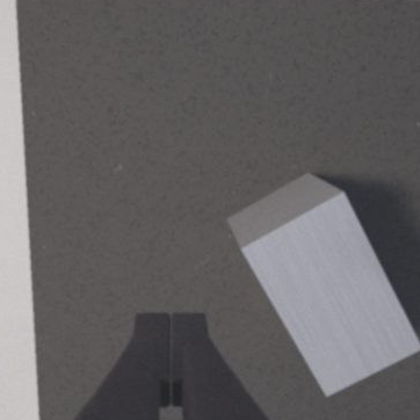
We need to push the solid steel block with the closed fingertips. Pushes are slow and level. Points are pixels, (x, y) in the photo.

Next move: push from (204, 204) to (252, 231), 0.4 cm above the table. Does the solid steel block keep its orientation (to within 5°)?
Yes.
